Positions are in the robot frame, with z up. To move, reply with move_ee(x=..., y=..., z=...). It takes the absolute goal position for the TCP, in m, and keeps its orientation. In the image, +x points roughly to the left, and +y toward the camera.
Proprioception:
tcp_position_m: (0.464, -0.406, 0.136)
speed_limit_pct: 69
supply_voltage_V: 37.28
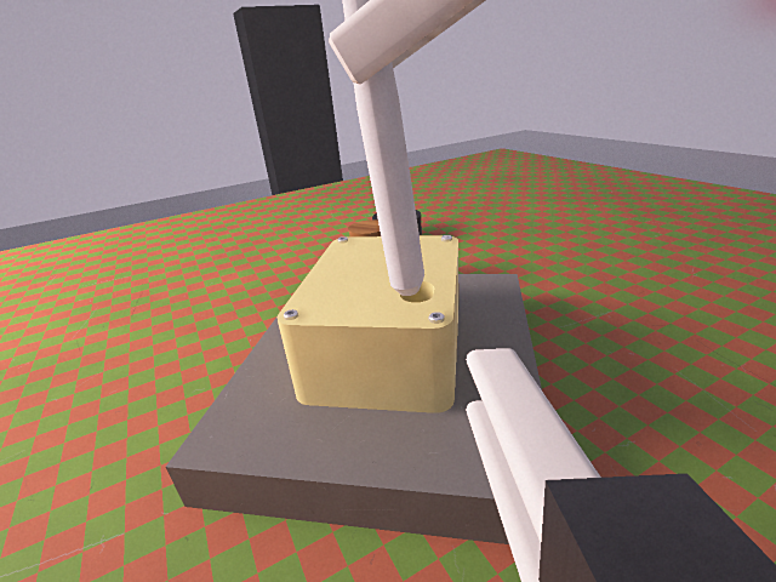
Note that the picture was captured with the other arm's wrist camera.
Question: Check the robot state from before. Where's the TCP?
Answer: (0.464, -0.406, 0.136)
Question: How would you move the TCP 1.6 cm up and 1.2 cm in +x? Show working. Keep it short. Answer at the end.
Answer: Now at (0.464, -0.406, 0.136)
Move by (0.012, 0.000, 0.016)
x: 0.464 + 0.012 = 0.476
y: -0.406 + 0.000 = -0.406
z: 0.136 + 0.016 = 0.152
Answer: move_ee(x=0.476, y=-0.406, z=0.152)
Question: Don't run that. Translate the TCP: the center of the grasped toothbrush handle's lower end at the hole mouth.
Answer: move_ee(x=0.460, y=-0.423, z=0.125)
